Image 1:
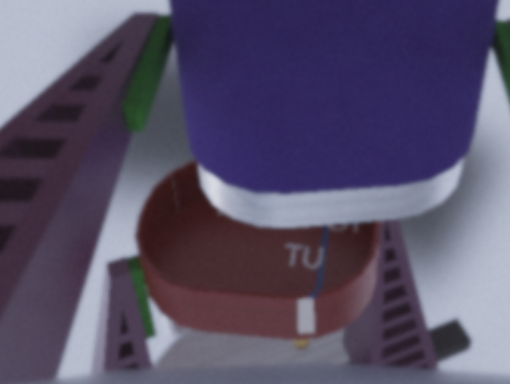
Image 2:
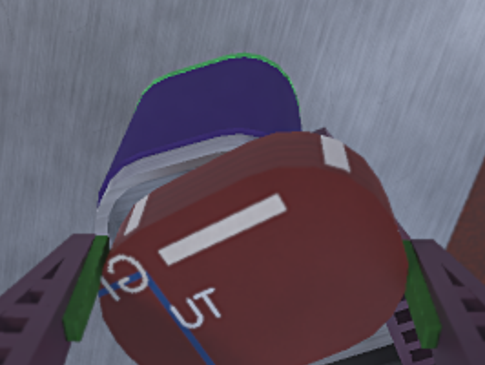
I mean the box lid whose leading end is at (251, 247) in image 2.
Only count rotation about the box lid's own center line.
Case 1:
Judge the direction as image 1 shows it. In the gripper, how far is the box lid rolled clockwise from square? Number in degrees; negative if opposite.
+29
